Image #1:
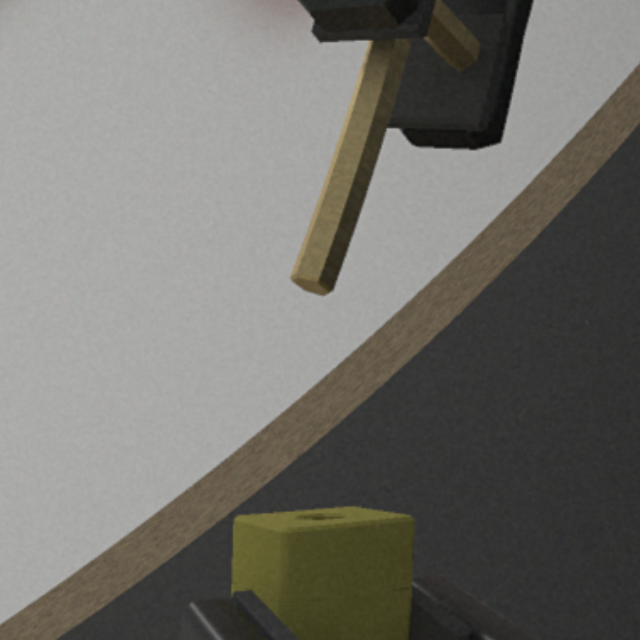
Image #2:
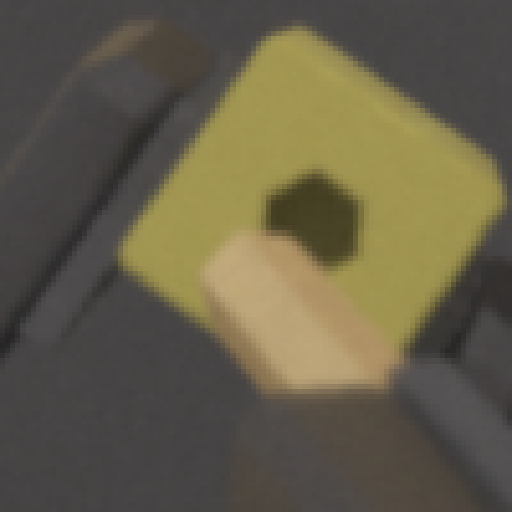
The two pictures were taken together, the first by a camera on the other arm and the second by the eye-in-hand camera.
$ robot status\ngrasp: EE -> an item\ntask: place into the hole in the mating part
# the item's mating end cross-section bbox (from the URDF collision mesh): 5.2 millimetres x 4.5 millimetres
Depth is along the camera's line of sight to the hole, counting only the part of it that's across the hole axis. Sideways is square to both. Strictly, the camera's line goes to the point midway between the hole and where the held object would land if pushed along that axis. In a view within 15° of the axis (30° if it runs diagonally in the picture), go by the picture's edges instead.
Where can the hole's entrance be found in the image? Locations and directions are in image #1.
(321, 516)
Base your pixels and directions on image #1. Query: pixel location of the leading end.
(310, 286)
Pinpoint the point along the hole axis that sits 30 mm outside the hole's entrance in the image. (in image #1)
(313, 231)
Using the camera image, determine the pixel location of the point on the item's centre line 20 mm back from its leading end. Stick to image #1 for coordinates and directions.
(366, 123)
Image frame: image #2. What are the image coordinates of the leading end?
(249, 279)
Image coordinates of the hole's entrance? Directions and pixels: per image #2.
(311, 229)
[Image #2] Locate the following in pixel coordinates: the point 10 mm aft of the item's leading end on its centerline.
(320, 363)
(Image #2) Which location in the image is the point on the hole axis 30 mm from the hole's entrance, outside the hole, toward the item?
(282, 289)
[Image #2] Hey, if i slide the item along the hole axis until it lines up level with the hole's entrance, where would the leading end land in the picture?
(277, 233)
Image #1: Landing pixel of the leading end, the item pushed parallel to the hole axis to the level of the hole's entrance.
(315, 518)
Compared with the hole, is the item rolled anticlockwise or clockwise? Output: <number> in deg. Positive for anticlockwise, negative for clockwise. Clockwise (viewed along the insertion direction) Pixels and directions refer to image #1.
21.5
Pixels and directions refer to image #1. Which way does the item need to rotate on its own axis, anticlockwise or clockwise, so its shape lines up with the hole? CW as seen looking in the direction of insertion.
clockwise
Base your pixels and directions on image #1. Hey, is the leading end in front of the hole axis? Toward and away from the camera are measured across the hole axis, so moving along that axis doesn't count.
yes
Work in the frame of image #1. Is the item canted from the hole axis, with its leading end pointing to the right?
no
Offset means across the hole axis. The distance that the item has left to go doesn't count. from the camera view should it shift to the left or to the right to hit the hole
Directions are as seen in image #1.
to the right
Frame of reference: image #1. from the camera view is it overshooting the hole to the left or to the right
to the left
